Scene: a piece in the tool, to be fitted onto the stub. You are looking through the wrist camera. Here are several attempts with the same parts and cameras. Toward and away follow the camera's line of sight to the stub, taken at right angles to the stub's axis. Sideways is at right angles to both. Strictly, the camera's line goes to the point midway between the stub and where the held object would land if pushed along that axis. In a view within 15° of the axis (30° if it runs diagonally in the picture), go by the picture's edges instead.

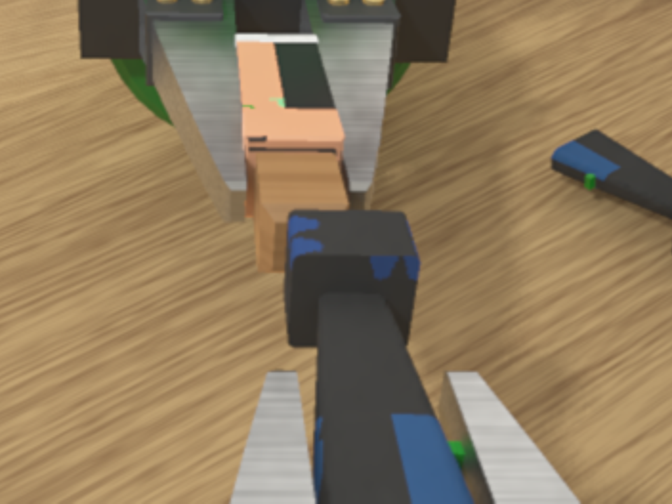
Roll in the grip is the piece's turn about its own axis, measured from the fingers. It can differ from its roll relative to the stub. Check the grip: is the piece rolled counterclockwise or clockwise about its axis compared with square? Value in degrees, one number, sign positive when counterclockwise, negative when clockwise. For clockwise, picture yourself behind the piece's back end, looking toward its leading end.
0
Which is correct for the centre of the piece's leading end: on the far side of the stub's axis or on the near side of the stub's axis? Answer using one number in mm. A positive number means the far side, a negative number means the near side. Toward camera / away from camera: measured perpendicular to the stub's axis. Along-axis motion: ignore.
2
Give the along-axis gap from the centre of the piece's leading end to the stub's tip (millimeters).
1

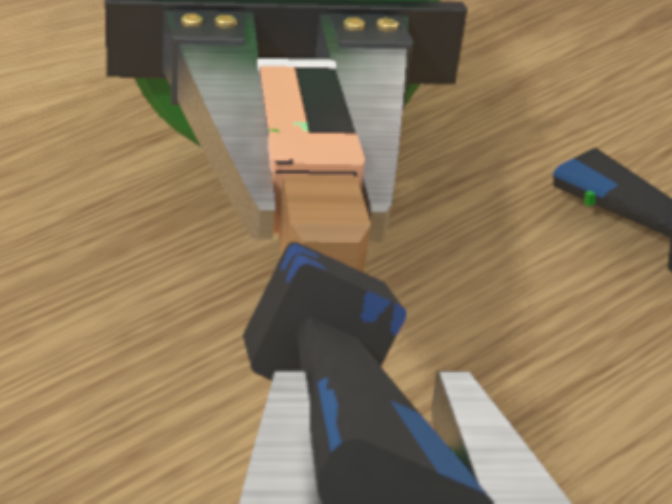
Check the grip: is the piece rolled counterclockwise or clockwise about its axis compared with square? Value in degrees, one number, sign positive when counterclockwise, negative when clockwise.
-26
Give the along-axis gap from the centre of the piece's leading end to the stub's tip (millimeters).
10

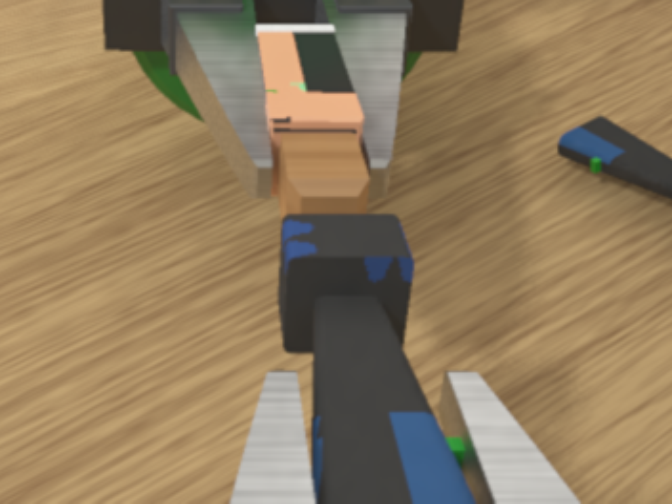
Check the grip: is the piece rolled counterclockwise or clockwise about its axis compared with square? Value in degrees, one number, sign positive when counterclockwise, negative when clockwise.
0
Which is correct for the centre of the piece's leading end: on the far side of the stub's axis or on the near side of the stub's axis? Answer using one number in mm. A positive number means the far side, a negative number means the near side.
0
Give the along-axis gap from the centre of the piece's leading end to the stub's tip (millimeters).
10

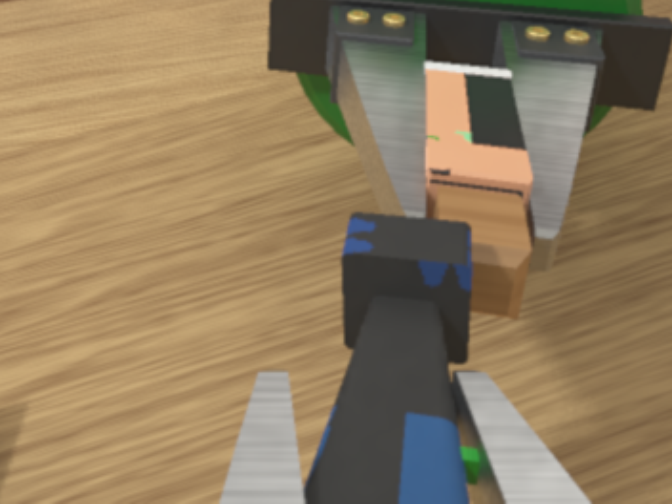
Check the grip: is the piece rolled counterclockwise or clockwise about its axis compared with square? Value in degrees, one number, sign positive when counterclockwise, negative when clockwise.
6
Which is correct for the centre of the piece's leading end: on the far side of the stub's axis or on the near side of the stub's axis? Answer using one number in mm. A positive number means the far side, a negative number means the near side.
-5
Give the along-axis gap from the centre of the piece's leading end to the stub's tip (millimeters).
1

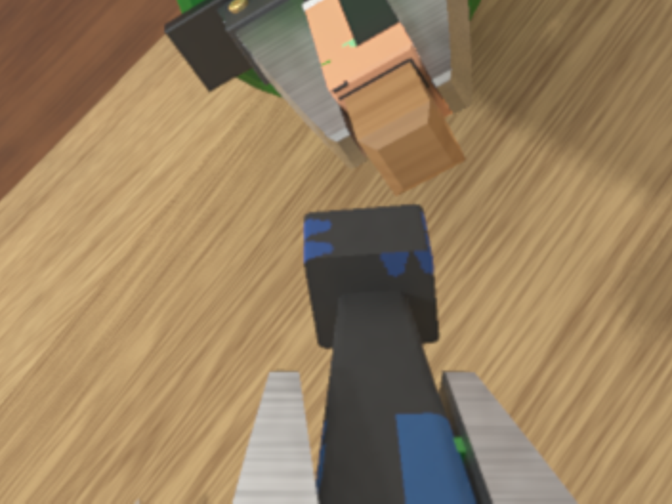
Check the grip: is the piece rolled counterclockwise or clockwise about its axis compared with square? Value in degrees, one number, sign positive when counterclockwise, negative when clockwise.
11
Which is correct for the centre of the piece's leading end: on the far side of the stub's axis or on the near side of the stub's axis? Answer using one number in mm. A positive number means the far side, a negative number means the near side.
4
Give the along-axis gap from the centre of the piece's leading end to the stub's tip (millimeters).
13

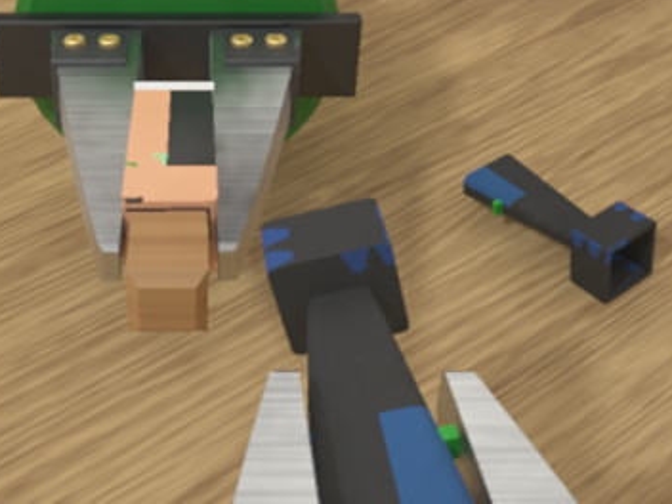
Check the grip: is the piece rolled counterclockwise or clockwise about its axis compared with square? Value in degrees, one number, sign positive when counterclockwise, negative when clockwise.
16
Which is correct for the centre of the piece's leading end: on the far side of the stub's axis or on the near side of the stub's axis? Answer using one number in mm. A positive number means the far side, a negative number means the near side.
-11
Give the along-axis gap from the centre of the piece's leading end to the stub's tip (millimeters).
2

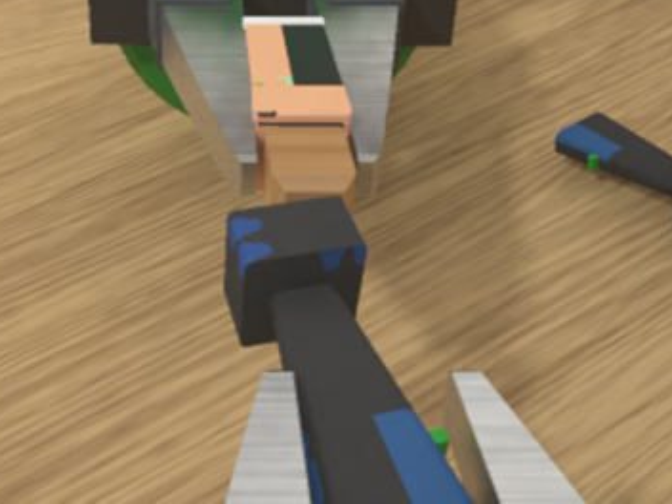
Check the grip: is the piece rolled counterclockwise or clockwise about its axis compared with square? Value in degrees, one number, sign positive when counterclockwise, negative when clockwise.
-1
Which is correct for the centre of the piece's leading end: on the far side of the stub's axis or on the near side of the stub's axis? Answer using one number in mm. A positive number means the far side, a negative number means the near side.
-1
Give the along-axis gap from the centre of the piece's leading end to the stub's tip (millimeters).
7

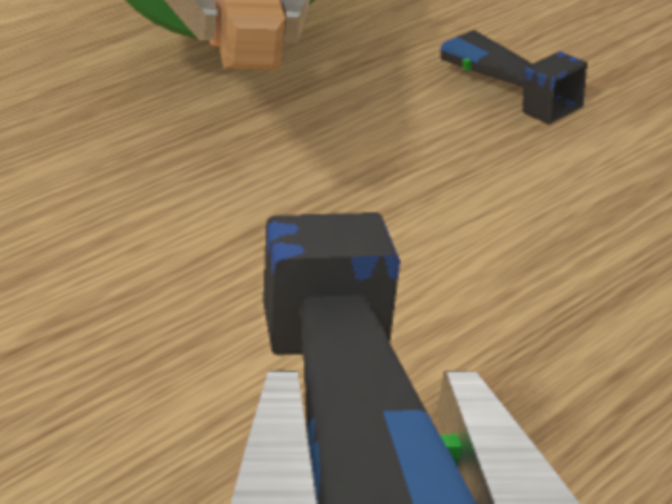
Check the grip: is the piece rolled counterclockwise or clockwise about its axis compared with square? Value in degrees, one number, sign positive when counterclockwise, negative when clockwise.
0
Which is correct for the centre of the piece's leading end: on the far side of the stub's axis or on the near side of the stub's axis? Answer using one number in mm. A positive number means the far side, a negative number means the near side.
3
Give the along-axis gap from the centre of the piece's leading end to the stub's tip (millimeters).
70
